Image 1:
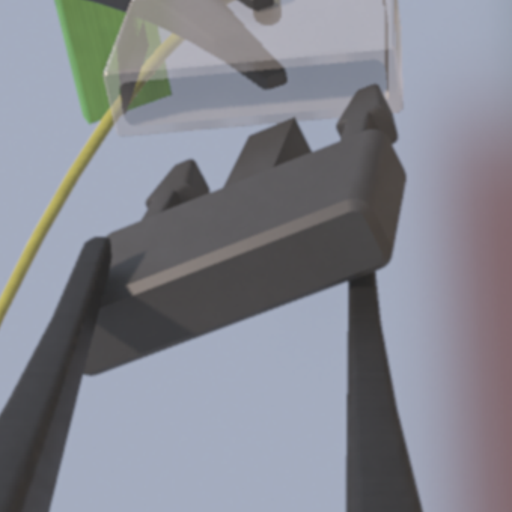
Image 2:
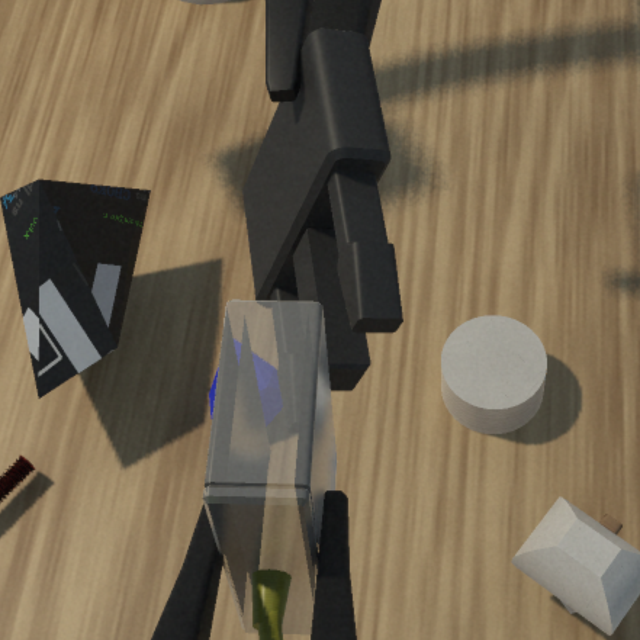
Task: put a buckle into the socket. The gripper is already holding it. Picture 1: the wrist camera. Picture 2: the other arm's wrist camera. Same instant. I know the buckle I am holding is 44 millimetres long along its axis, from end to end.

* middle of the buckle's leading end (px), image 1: (281, 142)
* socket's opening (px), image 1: (253, 93)
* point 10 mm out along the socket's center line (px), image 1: (246, 130)
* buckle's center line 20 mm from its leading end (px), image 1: (255, 202)
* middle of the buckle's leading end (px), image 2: (341, 380)
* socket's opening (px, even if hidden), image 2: (287, 388)
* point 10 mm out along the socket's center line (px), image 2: (293, 322)
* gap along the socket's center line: 3 mm
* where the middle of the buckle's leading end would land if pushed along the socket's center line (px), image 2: (340, 401)
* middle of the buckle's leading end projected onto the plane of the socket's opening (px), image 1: (283, 130)

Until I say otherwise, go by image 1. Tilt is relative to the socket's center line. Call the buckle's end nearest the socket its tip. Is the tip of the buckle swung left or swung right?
It's swung right.

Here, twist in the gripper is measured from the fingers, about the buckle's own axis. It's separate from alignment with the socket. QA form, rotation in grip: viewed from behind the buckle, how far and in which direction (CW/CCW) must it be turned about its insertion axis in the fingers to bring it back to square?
26° CW

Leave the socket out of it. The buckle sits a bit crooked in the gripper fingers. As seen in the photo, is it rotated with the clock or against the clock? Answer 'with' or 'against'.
against

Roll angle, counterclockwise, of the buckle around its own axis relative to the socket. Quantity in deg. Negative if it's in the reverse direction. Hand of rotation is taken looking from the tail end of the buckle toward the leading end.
+19

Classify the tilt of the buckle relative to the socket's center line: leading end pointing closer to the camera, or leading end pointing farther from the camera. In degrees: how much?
9° farther

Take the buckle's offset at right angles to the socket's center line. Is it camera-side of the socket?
No.

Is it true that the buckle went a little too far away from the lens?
Yes
